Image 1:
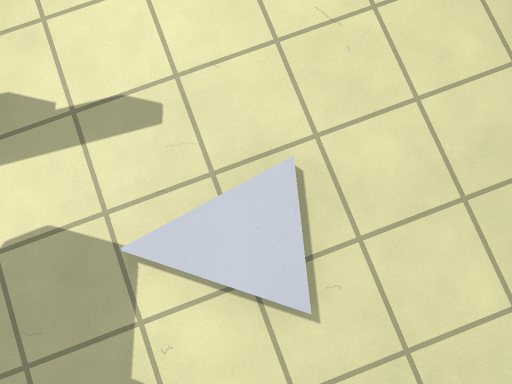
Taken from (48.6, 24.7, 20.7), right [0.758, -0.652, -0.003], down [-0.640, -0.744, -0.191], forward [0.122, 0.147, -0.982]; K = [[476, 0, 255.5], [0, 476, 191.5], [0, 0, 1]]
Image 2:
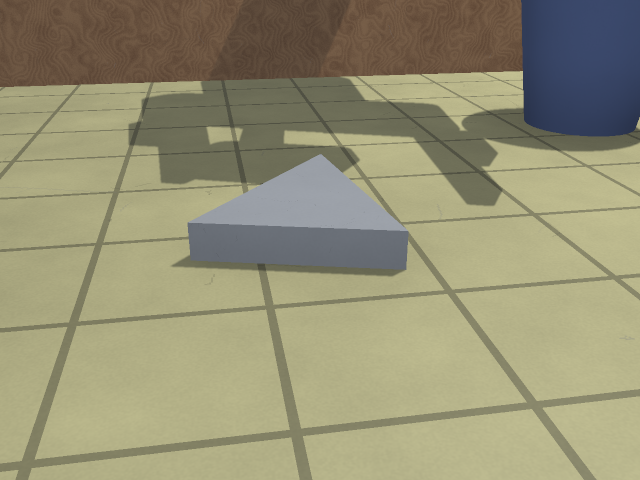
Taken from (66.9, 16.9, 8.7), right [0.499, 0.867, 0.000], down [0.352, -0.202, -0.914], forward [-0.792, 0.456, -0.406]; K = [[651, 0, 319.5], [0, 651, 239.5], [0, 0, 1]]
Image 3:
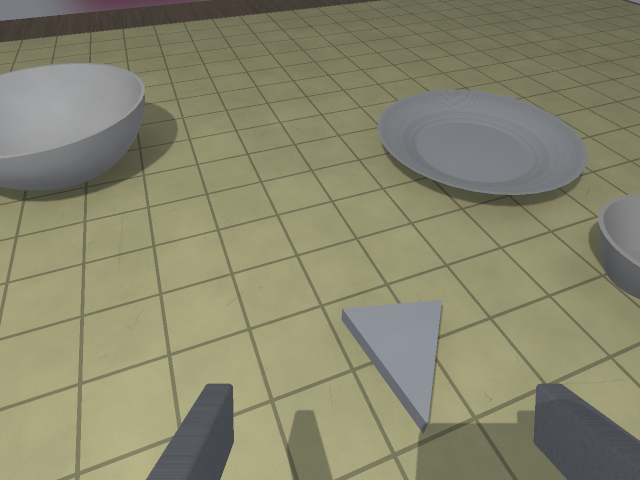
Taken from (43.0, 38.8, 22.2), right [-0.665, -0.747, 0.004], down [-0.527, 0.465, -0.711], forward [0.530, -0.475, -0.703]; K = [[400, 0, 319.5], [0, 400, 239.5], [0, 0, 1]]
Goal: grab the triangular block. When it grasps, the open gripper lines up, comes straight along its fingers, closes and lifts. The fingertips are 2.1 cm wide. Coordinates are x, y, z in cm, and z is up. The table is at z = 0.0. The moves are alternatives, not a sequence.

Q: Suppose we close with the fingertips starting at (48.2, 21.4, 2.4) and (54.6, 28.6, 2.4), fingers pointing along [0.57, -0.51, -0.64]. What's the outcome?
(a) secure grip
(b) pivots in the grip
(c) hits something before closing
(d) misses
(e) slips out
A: d

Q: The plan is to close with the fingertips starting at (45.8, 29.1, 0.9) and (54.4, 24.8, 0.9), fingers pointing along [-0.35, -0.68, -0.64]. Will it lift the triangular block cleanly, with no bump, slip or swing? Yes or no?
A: No
